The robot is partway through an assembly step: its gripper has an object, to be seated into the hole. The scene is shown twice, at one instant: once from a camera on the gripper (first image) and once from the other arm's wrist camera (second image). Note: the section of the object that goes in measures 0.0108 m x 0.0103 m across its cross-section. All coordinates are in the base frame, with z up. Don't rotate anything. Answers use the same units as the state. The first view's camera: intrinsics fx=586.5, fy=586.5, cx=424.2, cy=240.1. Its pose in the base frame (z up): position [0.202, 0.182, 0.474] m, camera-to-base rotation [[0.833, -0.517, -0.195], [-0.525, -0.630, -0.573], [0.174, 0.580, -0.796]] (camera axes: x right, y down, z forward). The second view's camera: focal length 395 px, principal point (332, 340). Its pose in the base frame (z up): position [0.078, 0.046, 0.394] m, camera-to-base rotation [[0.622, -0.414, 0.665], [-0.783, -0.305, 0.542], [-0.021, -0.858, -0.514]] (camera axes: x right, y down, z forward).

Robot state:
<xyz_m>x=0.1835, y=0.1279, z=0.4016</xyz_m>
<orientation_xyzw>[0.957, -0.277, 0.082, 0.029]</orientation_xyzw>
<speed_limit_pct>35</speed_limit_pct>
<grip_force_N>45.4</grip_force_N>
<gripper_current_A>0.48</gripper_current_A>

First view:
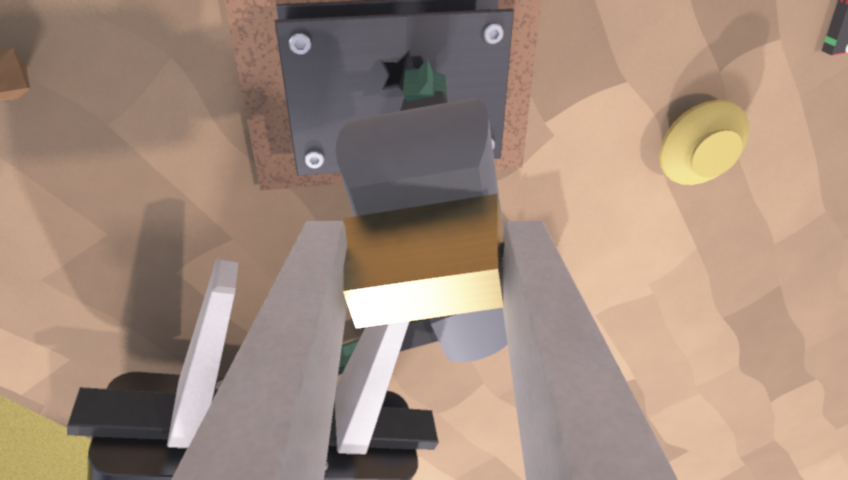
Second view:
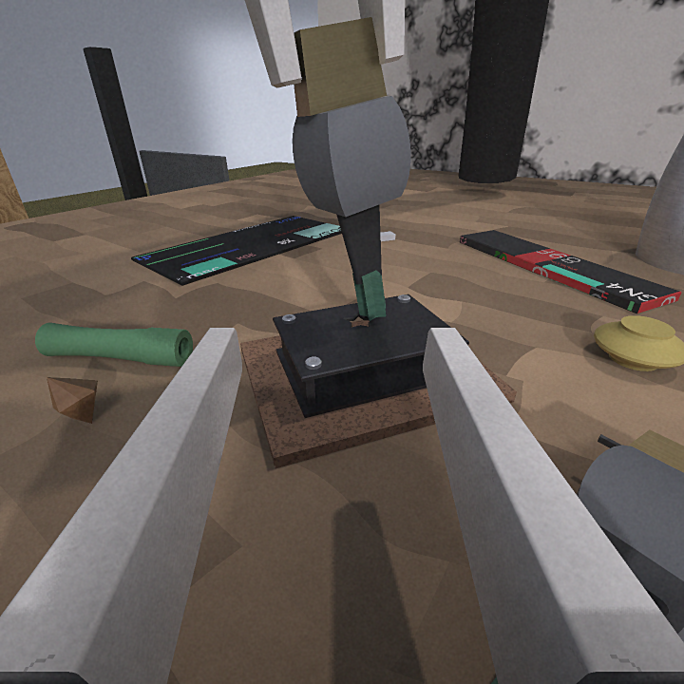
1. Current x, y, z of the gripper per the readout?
x=0.1835, y=0.1279, z=0.4016
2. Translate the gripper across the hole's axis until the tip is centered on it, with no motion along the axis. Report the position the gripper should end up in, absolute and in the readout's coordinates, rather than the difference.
x=0.1791, y=0.1316, z=0.4016
